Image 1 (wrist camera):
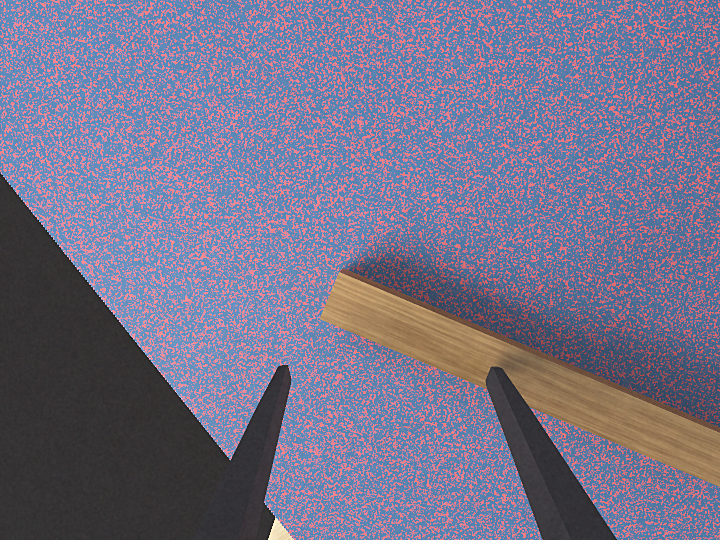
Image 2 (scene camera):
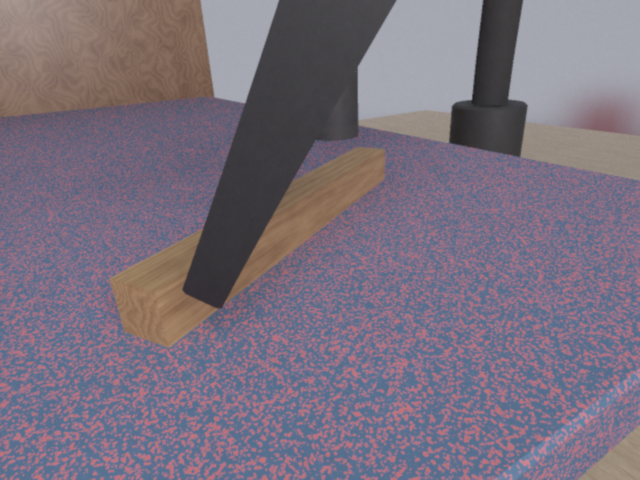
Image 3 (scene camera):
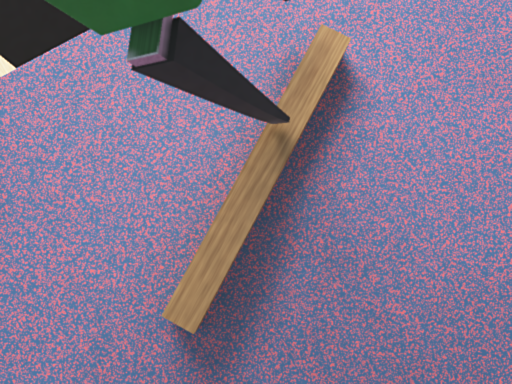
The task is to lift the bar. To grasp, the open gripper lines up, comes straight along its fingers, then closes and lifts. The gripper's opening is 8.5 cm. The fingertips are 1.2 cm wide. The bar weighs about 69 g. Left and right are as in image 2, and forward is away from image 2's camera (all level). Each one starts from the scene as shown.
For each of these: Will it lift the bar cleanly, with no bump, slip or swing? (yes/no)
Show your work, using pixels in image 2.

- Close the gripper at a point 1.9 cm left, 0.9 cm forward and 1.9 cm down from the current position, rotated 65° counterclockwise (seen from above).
Open fingertips: [139, 254] and [290, 296]
Their height above the table: 0.9 cm
Way in: clear.
The fingers overlap it by 1.9 cm from their tips.
Width at the pads: 2.3 cm
Once gripped, the pads press on it head-on.
Weight: about 69 g
Center of mass: [297, 210]
The pads can hold that.
Answer: yes

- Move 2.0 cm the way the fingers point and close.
Open fingertips: [182, 344] and [247, 234]
Their height above the table: 1.1 cm
Way in: a finger hits the bar at [268, 213].
Answer: no
